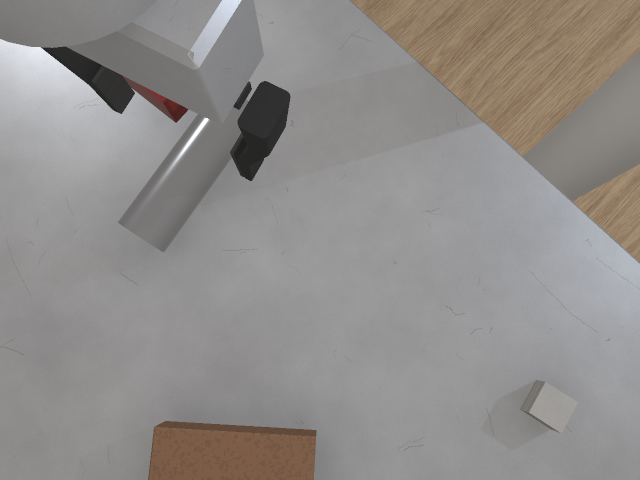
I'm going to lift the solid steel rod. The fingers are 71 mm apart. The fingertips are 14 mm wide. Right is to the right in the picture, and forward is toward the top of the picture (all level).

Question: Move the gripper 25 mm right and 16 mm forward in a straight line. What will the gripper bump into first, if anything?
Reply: Nothing
